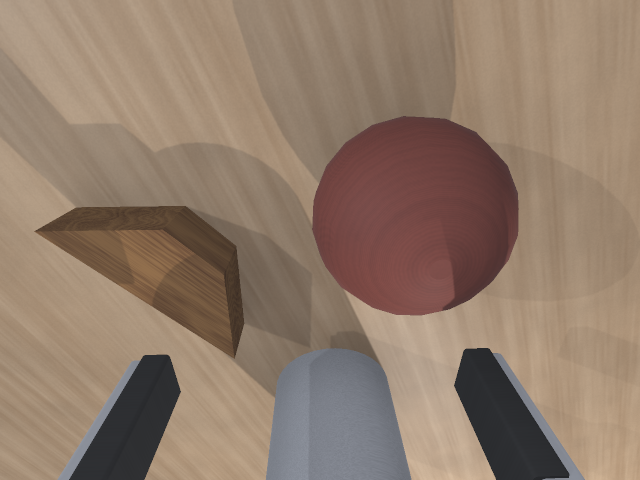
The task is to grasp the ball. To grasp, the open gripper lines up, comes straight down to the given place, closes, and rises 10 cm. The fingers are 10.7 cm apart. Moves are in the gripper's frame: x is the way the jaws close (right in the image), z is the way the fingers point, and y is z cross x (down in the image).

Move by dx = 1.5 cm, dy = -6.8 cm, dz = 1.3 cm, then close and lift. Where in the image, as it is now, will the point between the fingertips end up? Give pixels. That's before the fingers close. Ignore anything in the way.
(361, 188)

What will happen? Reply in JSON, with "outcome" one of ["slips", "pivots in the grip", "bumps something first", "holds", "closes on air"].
{"outcome": "holds"}

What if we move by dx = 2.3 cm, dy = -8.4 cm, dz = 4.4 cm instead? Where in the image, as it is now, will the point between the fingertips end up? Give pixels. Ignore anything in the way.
(374, 119)

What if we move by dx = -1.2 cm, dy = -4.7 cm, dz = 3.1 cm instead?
(284, 225)

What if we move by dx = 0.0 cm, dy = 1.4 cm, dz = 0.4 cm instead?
(318, 387)
